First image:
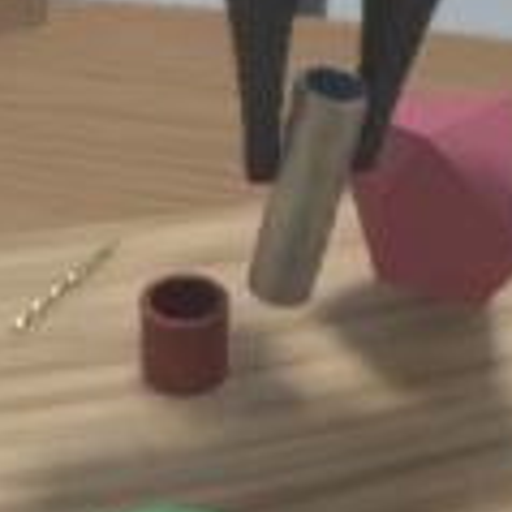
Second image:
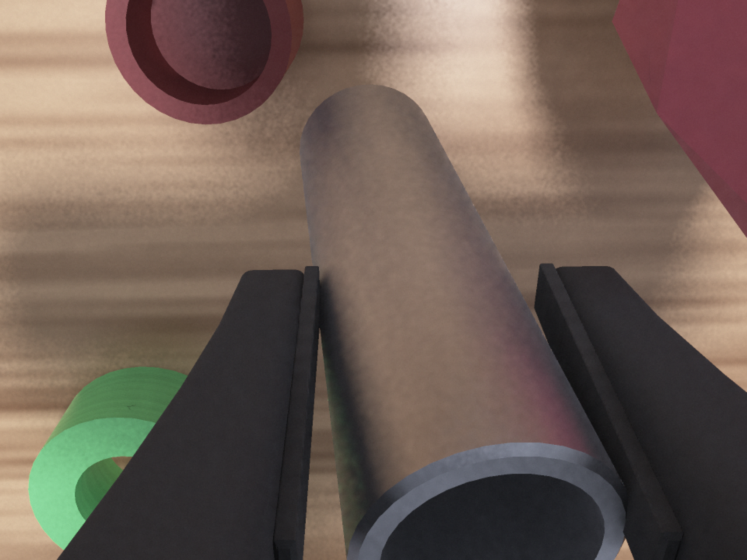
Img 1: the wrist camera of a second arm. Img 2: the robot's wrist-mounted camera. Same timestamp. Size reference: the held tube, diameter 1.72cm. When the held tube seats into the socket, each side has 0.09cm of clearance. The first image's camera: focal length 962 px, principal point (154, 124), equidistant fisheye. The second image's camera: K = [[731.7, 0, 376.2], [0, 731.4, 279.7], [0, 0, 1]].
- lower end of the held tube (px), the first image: (279, 285)
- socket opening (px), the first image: (184, 299)
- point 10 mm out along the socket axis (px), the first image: (184, 268)
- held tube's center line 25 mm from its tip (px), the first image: (300, 209)
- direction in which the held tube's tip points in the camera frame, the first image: [-0.12, 0.83, 0.55]
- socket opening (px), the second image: (199, 32)
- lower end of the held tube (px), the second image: (367, 150)
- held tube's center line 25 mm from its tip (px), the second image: (398, 249)
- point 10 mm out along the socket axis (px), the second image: (182, 40)
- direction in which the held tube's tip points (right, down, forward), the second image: [-0.13, -0.54, 0.83]
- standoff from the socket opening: 10.3 mm
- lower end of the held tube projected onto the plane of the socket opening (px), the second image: (366, 132)
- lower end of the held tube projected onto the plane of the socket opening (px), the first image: (277, 317)
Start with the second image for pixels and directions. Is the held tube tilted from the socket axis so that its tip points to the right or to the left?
left
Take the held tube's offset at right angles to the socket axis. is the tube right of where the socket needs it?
yes
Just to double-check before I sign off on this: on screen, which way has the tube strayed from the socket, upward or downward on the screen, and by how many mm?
Downward, 13.5 mm
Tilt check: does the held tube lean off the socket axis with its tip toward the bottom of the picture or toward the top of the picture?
up
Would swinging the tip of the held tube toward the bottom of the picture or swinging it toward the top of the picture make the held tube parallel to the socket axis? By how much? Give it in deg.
down, 9.1°
